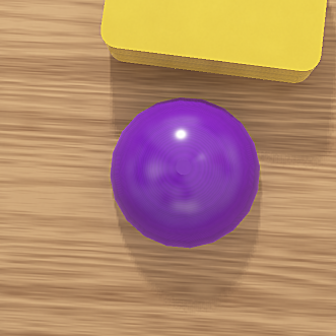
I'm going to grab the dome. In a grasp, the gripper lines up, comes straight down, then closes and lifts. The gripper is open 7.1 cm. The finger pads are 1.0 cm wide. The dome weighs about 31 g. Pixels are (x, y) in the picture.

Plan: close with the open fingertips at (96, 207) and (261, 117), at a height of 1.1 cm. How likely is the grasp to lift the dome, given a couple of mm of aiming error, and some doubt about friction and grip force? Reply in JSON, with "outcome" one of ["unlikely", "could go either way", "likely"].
{"outcome": "could go either way"}
